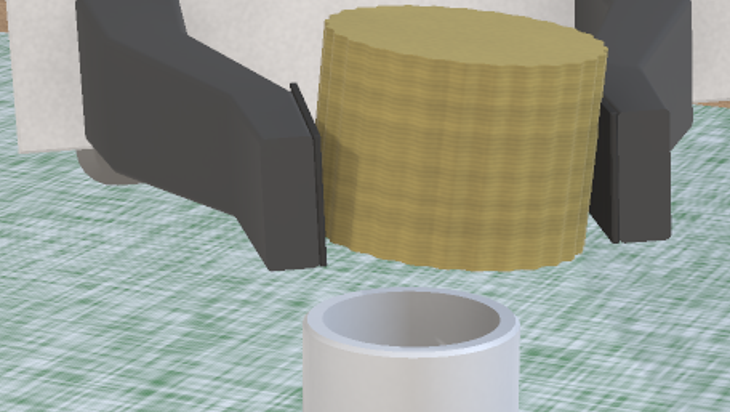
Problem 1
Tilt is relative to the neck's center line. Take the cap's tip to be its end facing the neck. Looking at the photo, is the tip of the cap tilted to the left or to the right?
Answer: To the left.
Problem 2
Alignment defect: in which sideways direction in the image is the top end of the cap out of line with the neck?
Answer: Right
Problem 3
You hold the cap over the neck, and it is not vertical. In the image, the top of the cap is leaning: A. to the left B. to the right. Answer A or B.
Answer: B
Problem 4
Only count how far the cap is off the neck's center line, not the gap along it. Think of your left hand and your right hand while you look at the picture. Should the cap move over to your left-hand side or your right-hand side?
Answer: It should move over to the left-hand side.
